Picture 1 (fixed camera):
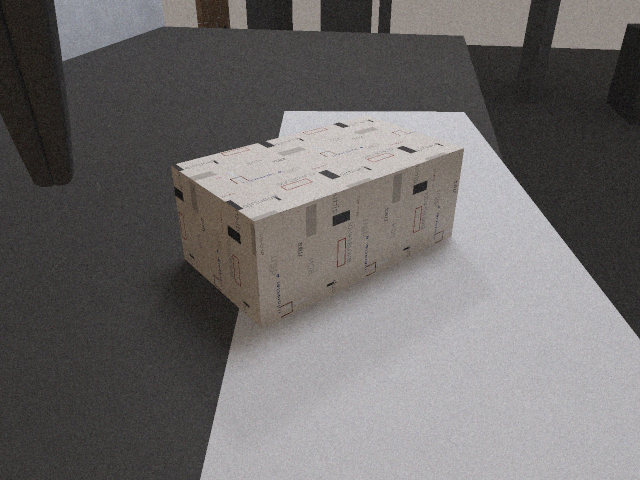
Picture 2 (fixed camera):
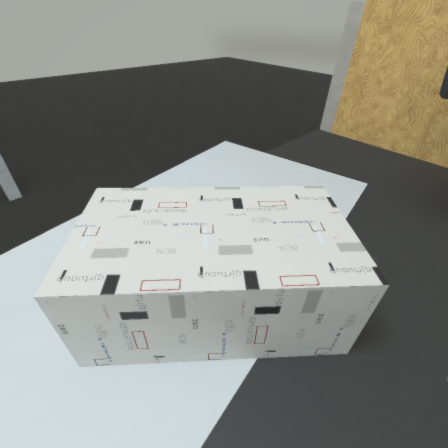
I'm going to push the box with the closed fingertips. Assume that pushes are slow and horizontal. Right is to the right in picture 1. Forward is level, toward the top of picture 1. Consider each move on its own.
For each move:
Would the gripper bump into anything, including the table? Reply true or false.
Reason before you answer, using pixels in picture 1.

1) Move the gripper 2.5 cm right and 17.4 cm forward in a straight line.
Path of the gripper's tip: [55, 181] to [215, 68]
Height above the table: 13.3 cm to 13.3 cm
Nothing is in the way.
Answer: false

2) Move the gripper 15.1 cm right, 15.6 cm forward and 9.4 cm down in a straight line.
Path of the gripper's tip: [55, 181] to [408, 216]
Height above the table: 13.3 cm to 3.9 cm
After 19.9 cm, a finger hits the box at [365, 182].
Answer: true
